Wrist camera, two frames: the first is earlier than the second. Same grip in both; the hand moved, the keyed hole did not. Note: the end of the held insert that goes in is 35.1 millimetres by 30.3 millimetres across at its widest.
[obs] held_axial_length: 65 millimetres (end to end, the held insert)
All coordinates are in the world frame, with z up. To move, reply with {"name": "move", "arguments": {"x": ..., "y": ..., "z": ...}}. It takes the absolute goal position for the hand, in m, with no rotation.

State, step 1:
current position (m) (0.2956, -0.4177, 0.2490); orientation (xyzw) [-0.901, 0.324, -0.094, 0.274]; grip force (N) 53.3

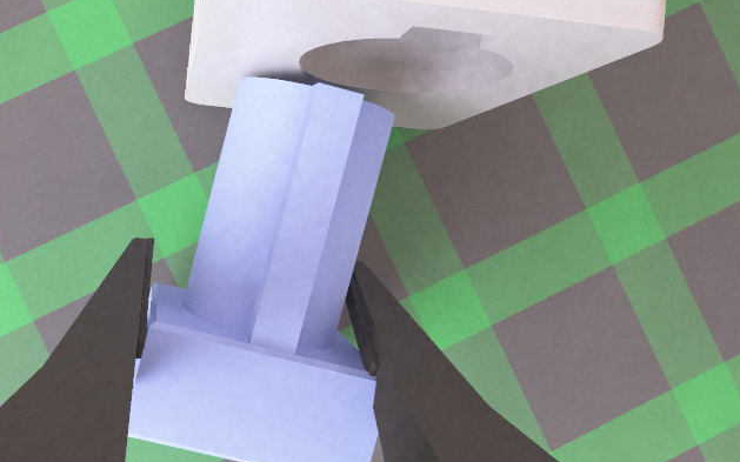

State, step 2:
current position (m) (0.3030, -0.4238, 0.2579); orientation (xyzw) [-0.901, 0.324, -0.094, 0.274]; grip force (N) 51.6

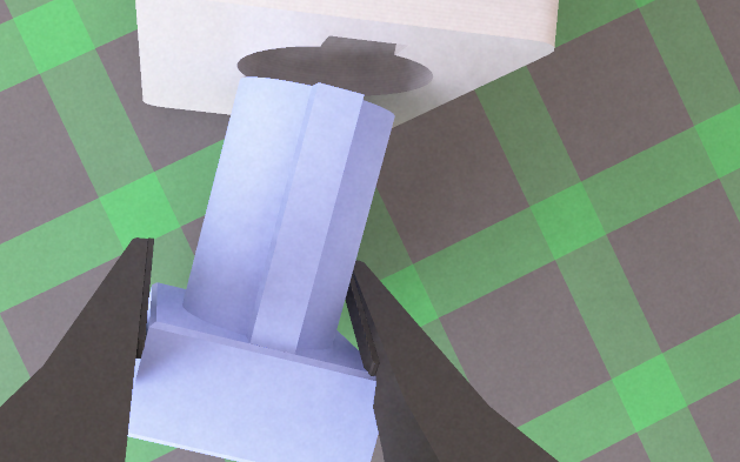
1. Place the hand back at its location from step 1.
{"name": "move", "arguments": {"x": 0.2956, "y": -0.4177, "z": 0.2490}}
